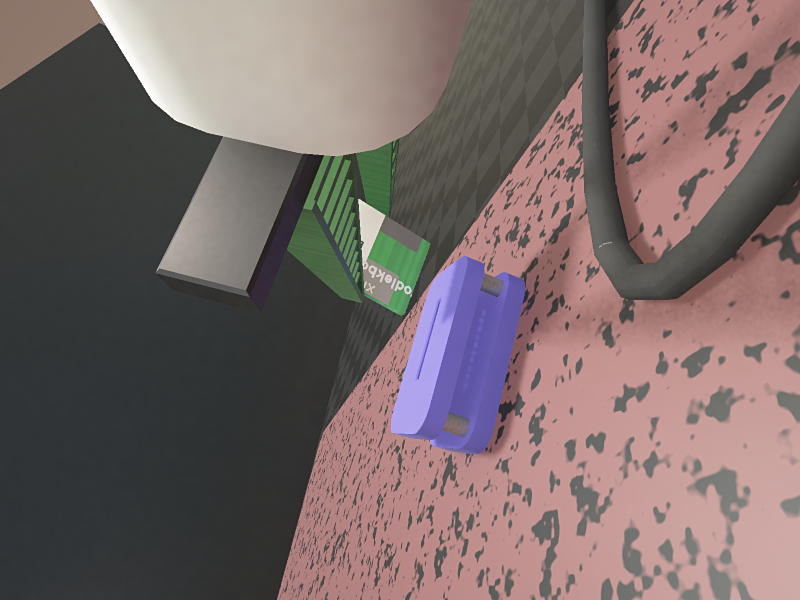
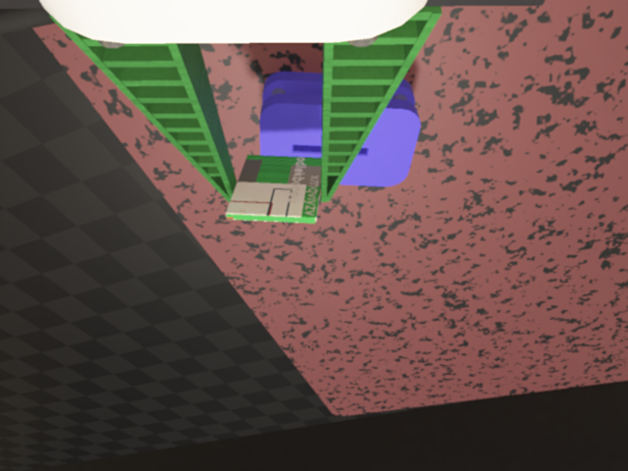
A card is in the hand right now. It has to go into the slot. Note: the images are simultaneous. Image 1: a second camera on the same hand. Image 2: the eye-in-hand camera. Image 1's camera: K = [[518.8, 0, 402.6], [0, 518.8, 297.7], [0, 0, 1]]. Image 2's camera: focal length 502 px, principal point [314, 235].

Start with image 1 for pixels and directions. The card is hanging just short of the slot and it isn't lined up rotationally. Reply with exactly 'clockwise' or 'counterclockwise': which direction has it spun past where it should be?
counterclockwise
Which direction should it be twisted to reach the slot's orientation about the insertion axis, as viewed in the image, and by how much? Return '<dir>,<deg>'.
clockwise,4
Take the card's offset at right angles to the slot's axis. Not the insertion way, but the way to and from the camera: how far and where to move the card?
1 mm closer to the camera
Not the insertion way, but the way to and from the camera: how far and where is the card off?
1 mm too far from the camera
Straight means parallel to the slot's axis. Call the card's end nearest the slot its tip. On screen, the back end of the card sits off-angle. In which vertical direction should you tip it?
Down
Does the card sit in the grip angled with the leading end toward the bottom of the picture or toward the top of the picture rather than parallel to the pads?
down
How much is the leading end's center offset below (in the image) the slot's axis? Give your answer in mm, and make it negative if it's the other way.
-15
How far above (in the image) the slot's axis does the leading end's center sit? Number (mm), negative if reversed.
15
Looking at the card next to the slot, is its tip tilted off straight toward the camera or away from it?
Its tip is tilted off away from the camera.
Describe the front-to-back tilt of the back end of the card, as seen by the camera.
Leaning toward the camera
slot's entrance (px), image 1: [428, 338]
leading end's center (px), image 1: [416, 279]
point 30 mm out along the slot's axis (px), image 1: [330, 302]
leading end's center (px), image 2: [285, 158]
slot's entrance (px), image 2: [330, 150]
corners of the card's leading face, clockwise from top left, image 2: [247, 154], [323, 157], [323, 163], [248, 160]
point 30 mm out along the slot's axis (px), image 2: [332, 216]
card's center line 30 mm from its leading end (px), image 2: [272, 214]
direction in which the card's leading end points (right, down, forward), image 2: [0.08, -0.61, 0.79]
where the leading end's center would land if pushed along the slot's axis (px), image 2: [286, 140]
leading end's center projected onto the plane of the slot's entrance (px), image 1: [445, 290]
